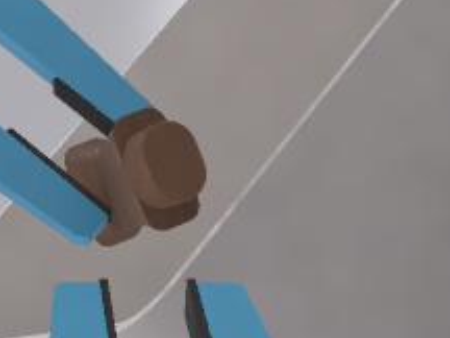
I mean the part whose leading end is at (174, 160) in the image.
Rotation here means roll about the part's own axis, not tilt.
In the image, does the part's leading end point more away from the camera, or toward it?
toward
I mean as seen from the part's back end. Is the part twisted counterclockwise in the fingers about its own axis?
yes
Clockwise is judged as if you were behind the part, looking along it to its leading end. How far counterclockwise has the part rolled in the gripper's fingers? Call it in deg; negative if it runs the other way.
26
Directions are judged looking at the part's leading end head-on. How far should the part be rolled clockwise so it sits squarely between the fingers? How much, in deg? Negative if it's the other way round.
-26
